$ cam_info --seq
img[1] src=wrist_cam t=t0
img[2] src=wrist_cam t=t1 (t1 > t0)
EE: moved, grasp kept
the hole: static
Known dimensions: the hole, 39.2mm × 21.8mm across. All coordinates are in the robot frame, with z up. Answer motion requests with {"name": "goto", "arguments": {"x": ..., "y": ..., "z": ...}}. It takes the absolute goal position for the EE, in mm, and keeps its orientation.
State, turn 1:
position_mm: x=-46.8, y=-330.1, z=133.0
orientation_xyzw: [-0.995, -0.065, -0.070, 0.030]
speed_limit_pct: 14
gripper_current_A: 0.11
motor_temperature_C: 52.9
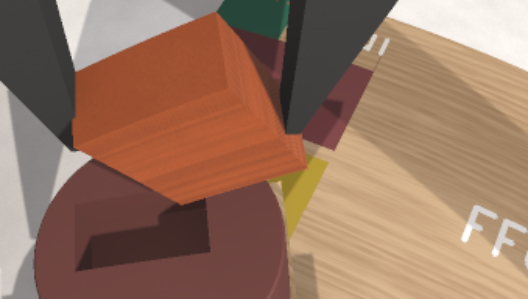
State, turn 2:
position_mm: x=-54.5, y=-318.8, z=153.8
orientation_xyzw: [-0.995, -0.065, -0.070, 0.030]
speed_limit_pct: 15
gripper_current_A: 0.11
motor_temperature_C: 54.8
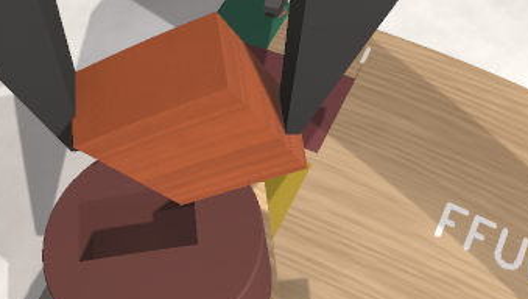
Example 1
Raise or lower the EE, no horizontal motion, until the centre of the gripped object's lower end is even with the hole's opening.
{"name": "goto", "arguments": {"x": -54.5, "y": -318.8, "z": 117.3}}

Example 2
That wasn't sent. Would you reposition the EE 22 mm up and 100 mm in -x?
{"name": "goto", "arguments": {"x": -154.5, "y": -318.8, "z": 175.8}}

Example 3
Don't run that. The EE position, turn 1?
x=-46.8, y=-330.1, z=133.0

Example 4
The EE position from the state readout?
x=-54.5, y=-318.8, z=153.8
